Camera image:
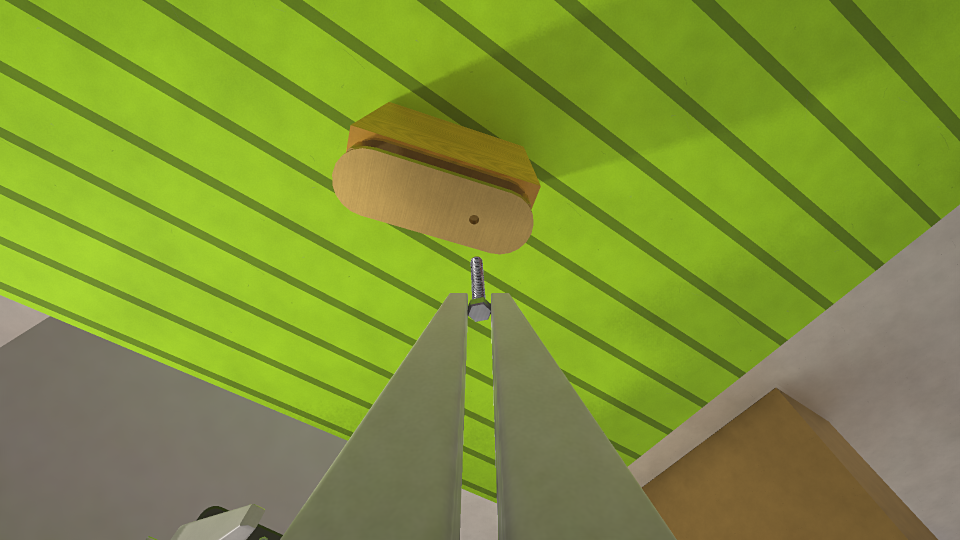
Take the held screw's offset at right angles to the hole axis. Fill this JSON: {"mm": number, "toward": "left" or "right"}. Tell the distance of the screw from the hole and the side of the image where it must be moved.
{"mm": 1.3, "toward": "left"}
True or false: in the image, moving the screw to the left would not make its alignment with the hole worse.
True
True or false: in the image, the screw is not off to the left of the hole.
True
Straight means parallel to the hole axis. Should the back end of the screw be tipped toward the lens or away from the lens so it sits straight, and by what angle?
Toward the lens, 4°
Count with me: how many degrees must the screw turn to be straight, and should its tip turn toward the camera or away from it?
4 degrees, away from the camera.
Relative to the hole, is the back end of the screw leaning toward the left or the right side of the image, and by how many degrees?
Toward the right side, 2 degrees
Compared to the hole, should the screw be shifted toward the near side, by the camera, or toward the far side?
Toward the far side, 2.9 mm.
